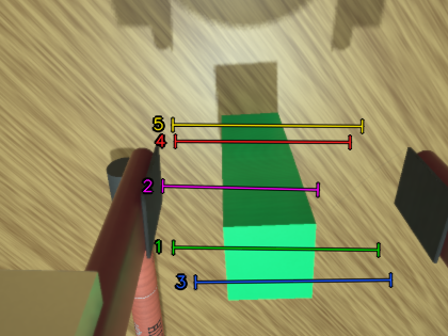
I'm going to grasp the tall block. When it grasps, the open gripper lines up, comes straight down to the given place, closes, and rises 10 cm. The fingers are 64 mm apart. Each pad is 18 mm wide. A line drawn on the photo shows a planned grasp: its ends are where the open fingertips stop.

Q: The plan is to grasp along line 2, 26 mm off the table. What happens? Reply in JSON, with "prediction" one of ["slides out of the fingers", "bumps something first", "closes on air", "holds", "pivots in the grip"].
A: {"prediction": "holds"}
